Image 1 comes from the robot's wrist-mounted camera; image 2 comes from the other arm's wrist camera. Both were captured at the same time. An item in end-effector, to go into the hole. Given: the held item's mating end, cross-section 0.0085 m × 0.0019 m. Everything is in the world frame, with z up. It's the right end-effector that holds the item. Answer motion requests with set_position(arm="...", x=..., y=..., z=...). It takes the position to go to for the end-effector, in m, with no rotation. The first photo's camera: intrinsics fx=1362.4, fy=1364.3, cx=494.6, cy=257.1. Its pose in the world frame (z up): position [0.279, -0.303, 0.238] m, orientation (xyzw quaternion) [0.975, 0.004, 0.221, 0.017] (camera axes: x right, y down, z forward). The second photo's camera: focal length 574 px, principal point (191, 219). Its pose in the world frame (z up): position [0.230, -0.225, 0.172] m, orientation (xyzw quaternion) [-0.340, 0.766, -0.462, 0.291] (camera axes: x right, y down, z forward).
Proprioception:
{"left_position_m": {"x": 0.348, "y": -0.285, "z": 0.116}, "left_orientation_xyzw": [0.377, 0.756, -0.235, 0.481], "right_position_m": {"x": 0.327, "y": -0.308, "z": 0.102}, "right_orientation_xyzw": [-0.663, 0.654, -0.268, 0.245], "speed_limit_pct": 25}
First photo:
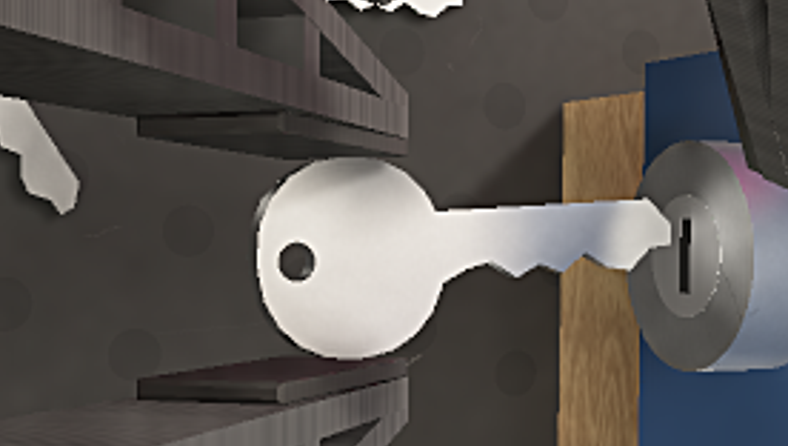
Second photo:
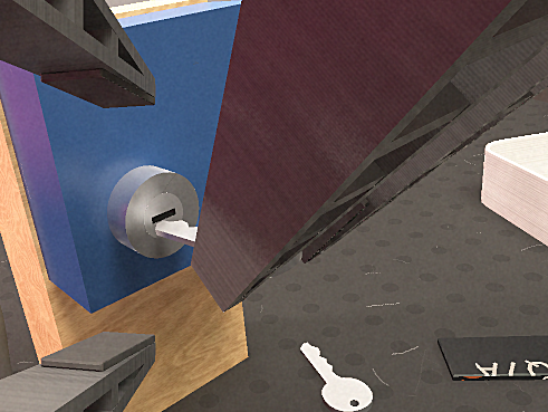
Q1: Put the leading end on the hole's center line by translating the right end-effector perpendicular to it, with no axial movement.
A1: set_position(arm="right", x=0.327, y=-0.311, z=0.103)

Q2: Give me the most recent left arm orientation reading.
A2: [0.377, 0.756, -0.235, 0.481]

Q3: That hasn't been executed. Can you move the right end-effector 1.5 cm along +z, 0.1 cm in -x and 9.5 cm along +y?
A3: set_position(arm="right", x=0.326, y=-0.213, z=0.117)
